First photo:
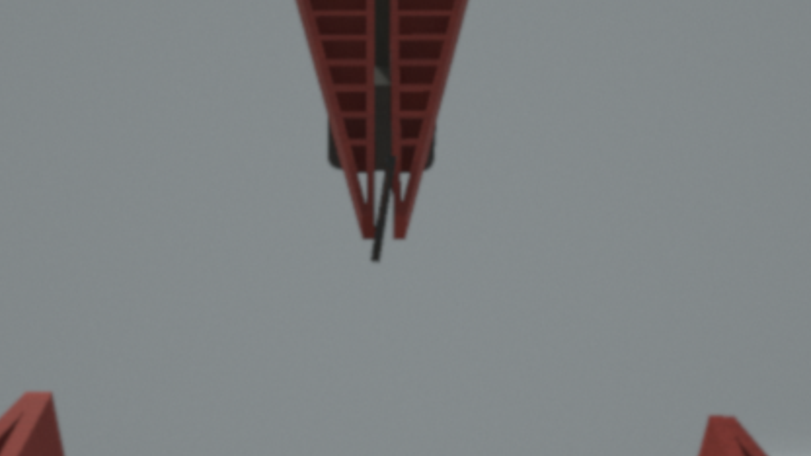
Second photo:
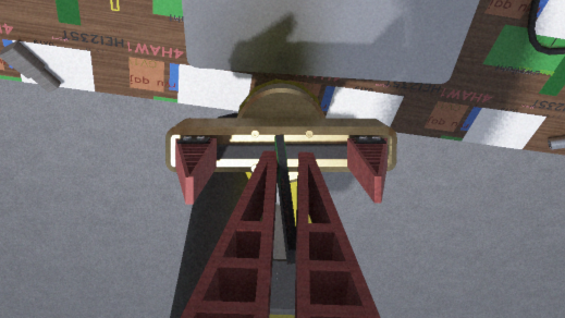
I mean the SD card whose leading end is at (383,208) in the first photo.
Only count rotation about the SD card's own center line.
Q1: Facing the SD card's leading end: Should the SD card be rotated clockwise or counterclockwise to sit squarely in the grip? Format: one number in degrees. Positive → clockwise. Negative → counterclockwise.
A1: -9
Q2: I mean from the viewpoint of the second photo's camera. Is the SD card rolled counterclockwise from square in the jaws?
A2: yes
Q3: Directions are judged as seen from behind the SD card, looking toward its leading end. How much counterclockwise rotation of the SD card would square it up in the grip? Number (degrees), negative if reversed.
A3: -9
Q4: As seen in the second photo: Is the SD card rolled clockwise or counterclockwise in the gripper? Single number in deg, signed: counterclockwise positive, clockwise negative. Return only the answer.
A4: 9
